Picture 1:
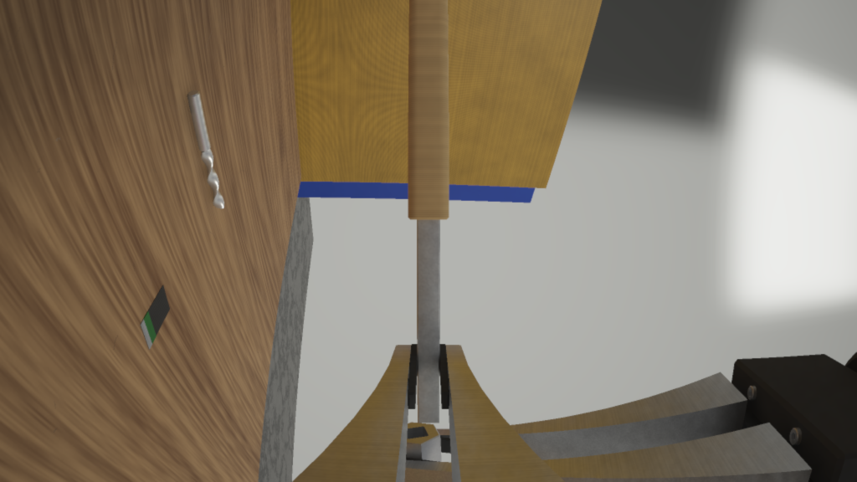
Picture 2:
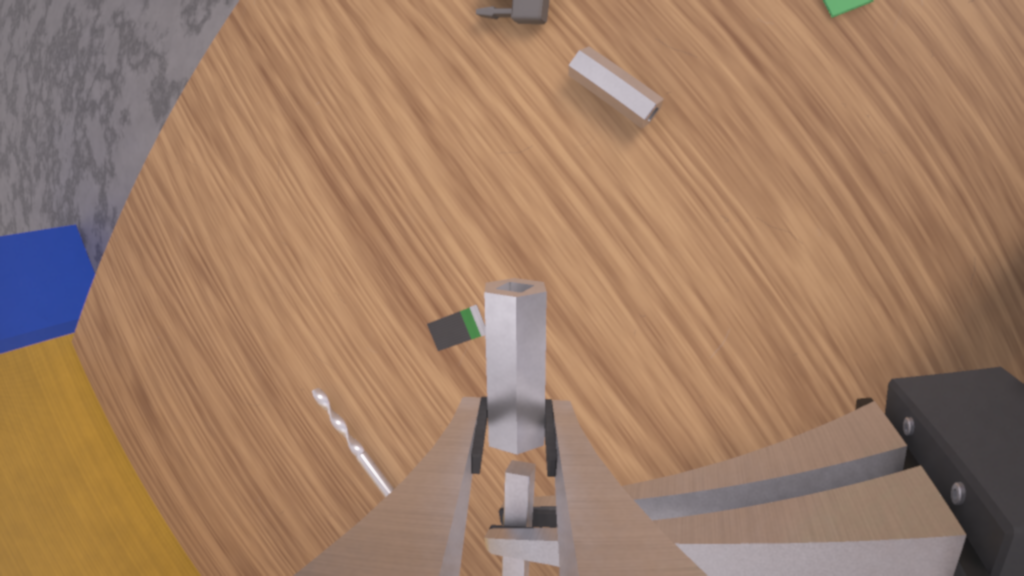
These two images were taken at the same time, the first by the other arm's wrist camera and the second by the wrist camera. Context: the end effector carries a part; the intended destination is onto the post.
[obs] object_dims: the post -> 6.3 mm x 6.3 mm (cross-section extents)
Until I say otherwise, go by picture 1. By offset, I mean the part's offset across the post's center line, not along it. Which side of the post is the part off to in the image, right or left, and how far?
Left, 3.9 mm
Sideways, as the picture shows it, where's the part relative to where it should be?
Too far left
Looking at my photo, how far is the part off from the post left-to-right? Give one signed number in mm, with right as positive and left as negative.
-3.9 mm
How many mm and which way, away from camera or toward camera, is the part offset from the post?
2.5 mm away from the camera.
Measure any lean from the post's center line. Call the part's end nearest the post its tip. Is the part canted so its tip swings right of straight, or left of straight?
Left
